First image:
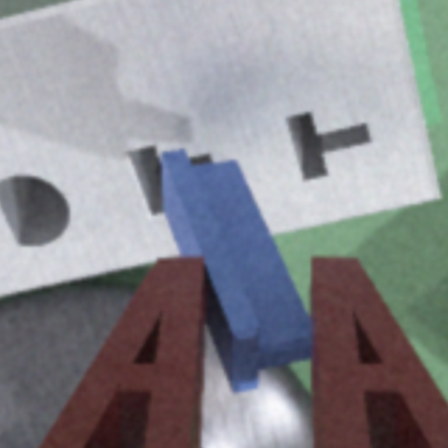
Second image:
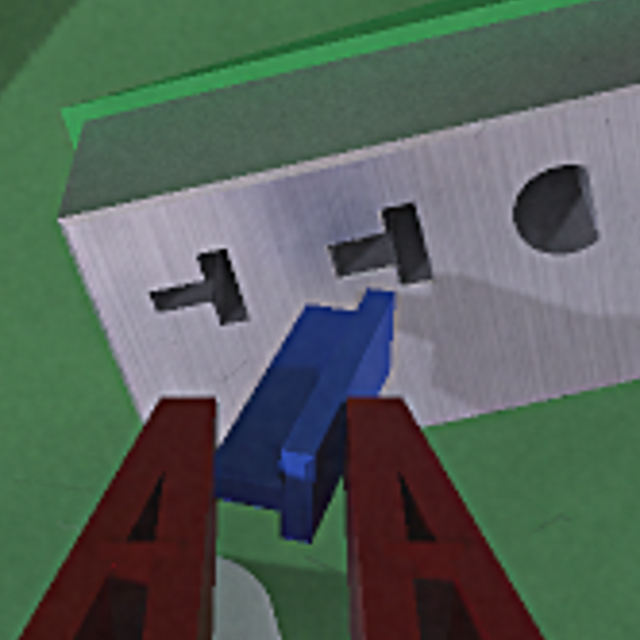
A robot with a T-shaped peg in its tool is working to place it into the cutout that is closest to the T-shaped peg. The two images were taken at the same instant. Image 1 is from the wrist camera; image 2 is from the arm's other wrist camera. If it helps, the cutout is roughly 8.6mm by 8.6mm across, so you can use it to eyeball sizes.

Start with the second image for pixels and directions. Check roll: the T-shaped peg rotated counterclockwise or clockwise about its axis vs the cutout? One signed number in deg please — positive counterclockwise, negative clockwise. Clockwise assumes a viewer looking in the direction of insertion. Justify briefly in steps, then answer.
Across its tip, its midline runs from x=313, y=316 to x=388, y=328
Matched to the cutout, that would run from x=314, y=325 to x=387, y=319
So it's rolled about 15° clockwise
Answer: -15
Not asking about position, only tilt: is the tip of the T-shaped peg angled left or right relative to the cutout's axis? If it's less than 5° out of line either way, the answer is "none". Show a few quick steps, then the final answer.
Tip at x=350, y=322
20 mm back along its center line: x=287, y=440
If it were straight, that would be at x=361, y=471
The difference has a component of 70.6 px left
At about 13.06 px/mm, that's 70.6 / 13.06 = 5.4 mm
Its tail end leans asin(5.4 / 20) = 16° that way, so its tip points right
Answer: right
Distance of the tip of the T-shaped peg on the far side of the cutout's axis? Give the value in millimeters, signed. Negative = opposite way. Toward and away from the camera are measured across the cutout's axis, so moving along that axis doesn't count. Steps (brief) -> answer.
The second image: tip at x=350, y=322, cutout at x=378, y=253
The first image: tip at x=198, y=173, cutout at x=176, y=177
Let g be the gap along the axis, d the offset away from the second image's camera, and s the offset to the right in the second image
s ≈ -3.0 mm
In the second image it looks 5.8 mm out along the axis: 0.54 g + 0.84 d + 0.02 s = 5.8
In the first image it looks -0.6 mm out along the axis: 0.53 g - 0.83 d + 0.19 s = -0.6
Solving: g = 5.4 mm, d = 3.5 mm
Answer: 3.5
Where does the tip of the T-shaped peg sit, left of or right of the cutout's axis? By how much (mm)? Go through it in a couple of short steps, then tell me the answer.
Tip at x=350, y=322, cutout at x=378, y=253
Gap along the axis ≈ 5.5 mm
Pushed straight in, it lands at x=348, y=288
Its miss has a component of 33.4 px left
Scale that way ≈ 10.96 px/mm
Offset = 33.4 / 10.96 = 3.0 mm
Answer: left, 3.0 mm
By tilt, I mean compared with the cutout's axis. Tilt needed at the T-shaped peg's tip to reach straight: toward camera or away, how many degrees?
Toward, 9°
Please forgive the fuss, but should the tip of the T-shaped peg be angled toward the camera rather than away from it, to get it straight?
Yes
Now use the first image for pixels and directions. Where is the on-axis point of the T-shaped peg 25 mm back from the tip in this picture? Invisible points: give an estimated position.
x=268, y=339
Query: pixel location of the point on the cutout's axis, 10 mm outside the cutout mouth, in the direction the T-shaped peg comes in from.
x=171, y=228
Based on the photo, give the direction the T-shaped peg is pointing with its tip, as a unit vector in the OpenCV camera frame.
[-0.28, -0.67, 0.69]
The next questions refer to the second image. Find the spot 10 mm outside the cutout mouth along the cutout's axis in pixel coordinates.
x=385, y=316
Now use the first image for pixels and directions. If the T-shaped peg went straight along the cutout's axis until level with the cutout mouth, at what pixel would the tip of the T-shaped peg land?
x=200, y=146
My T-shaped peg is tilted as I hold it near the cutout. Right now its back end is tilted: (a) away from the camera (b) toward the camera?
a
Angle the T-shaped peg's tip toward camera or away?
away
